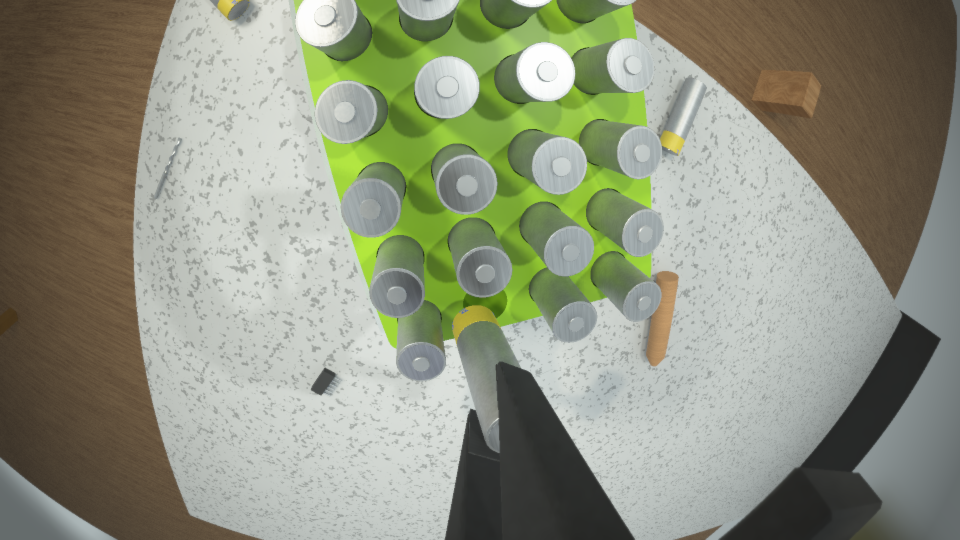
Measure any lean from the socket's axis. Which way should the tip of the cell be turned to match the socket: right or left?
Right
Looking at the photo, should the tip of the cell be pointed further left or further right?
It should be pointed further right.
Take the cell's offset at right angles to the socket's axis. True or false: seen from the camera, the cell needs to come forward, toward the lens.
True
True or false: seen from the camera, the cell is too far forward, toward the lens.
False
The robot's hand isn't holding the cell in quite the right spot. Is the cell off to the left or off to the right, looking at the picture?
It's off to the left.
